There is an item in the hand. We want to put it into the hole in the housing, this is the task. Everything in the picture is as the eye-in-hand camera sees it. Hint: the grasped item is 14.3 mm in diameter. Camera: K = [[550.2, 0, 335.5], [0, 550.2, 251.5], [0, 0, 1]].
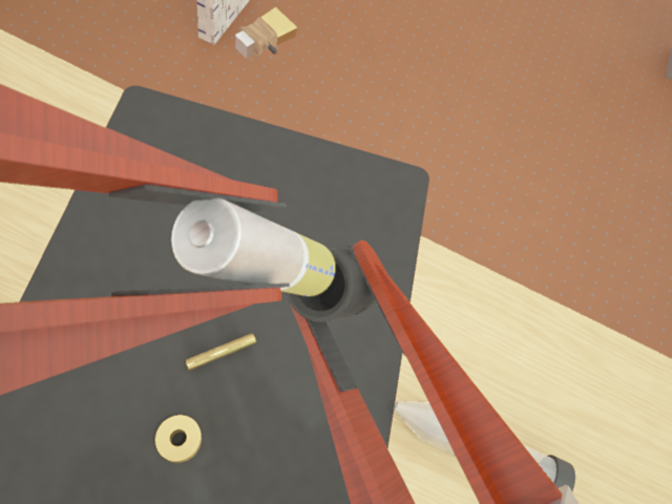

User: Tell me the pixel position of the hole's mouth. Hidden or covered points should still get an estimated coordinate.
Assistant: (317, 284)

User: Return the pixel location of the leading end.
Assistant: (310, 269)

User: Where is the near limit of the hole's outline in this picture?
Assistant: (342, 283)

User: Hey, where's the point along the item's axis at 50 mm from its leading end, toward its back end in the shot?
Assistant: (204, 234)

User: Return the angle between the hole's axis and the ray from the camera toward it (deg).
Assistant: 25 degrees

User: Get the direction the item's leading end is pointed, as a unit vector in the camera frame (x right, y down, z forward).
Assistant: [0.34, 0.15, 0.93]

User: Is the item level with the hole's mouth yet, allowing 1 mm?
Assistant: No

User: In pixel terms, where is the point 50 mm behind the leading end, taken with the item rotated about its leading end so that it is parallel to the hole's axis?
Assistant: (188, 269)

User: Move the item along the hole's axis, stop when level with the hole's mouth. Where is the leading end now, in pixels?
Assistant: (317, 268)

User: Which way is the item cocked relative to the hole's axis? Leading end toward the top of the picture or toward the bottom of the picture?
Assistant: Down

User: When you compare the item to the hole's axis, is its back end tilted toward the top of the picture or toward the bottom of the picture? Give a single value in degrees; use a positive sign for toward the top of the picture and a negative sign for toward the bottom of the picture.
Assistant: 7

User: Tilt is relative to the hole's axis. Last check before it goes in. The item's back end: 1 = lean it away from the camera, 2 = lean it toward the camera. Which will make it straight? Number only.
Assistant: 1

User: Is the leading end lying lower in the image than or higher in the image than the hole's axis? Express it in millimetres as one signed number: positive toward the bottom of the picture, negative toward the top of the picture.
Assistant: -4.1

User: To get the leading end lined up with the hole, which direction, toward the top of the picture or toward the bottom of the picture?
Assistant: Down
